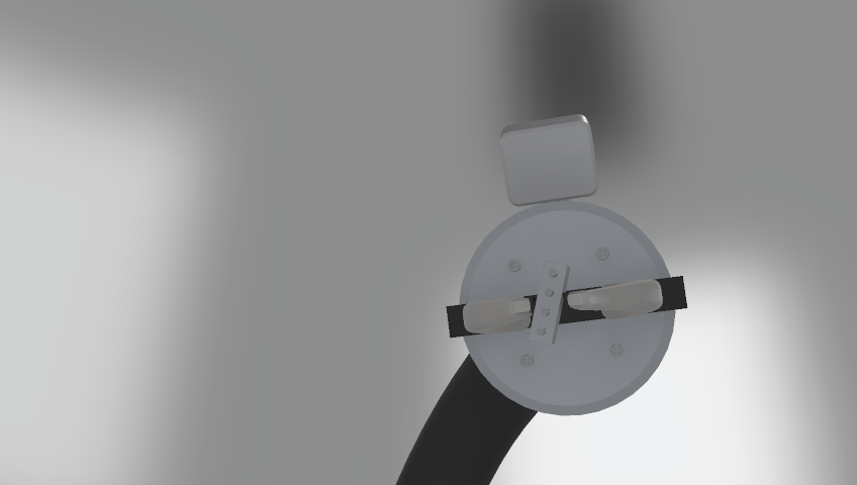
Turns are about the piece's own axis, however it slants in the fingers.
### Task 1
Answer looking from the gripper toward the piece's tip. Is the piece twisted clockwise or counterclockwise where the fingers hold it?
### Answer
counterclockwise
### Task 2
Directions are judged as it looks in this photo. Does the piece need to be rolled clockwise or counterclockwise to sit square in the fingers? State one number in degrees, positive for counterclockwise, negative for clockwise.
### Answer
19
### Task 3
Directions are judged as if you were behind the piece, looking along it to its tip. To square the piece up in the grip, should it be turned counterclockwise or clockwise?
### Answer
clockwise
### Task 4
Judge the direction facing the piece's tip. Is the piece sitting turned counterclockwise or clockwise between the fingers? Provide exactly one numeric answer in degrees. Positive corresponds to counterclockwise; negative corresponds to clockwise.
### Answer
-19
